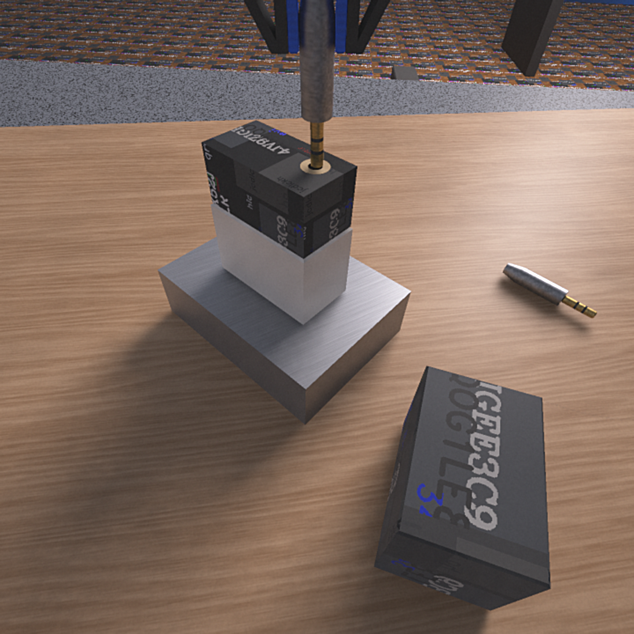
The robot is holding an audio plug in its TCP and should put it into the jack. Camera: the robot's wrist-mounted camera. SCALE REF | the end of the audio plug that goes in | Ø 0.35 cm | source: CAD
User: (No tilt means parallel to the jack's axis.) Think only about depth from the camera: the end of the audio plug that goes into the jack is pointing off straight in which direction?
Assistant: Away from the camera
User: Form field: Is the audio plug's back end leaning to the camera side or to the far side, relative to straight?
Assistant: The back end leans 3.7° to the camera side.
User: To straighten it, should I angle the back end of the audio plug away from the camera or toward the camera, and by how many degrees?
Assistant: Away from the camera, 3.7 degrees
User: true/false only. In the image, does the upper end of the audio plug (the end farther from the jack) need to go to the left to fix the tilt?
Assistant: false
